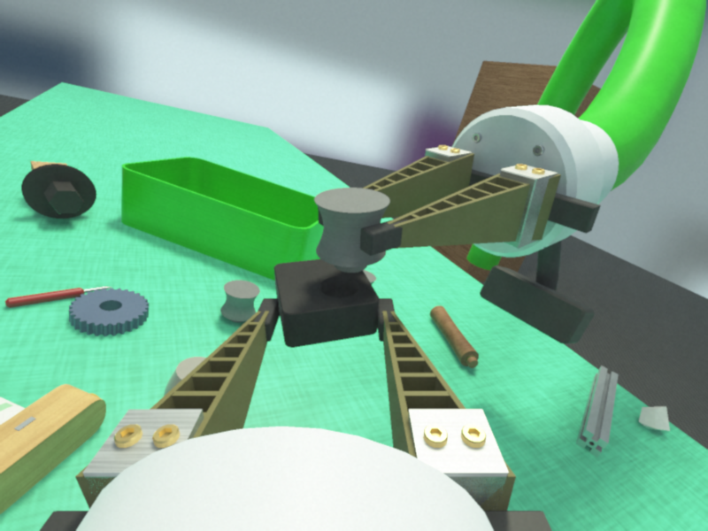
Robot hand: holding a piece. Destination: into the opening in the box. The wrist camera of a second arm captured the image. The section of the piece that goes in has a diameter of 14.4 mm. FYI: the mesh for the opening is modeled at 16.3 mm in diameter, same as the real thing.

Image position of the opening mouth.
(339,286)
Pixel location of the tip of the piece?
(350,264)
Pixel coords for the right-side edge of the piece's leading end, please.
(367,264)
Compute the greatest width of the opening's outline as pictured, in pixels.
40 px
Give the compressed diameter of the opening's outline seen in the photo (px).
21 px
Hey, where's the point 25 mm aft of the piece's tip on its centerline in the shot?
(352,205)
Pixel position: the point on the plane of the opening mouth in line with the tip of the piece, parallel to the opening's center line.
(350,282)
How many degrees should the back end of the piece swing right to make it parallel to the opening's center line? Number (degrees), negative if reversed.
0
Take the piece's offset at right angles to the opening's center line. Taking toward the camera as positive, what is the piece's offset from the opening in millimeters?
-3.2 mm
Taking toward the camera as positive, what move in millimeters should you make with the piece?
3.2 mm
